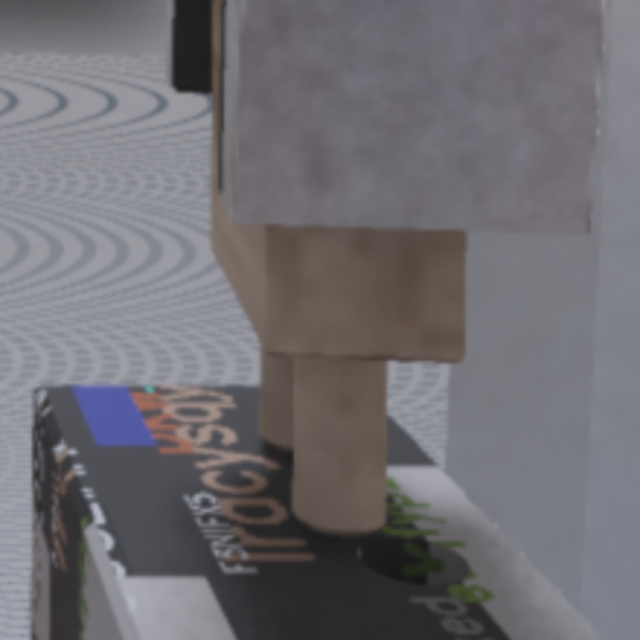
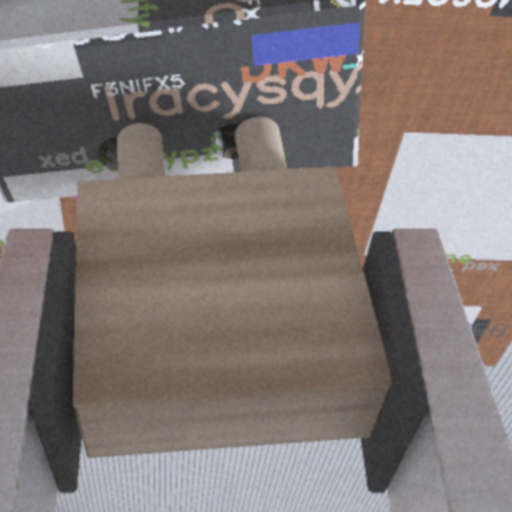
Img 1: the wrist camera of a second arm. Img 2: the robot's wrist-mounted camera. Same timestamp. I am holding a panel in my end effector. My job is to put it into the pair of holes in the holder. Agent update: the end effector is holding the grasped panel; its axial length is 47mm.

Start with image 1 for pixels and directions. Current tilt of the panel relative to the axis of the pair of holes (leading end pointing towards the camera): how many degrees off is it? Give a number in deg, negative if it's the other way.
+3
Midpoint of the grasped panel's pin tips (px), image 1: (317, 480)
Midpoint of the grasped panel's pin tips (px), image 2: (198, 133)
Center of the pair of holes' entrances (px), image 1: (372, 508)
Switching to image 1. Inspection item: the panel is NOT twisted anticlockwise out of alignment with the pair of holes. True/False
True
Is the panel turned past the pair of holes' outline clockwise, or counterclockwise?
clockwise
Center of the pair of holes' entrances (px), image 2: (178, 147)
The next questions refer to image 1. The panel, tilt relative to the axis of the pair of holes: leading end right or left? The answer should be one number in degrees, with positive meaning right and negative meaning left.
+1
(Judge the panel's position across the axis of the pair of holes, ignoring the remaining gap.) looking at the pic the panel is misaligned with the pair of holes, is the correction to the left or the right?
to the right
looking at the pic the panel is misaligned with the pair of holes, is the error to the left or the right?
to the left
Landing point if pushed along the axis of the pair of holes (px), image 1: (317, 489)
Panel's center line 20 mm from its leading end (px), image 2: (210, 238)
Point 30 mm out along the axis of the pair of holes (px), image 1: (382, 117)
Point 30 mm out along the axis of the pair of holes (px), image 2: (181, 313)
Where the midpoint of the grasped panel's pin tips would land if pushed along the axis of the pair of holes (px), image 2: (198, 130)
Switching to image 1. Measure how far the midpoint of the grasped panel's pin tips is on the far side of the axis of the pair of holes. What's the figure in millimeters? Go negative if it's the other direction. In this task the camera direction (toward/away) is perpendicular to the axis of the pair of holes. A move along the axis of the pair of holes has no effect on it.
+2
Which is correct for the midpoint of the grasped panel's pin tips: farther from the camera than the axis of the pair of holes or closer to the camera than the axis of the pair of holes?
Farther
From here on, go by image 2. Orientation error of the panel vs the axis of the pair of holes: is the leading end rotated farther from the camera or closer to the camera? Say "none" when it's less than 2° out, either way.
none
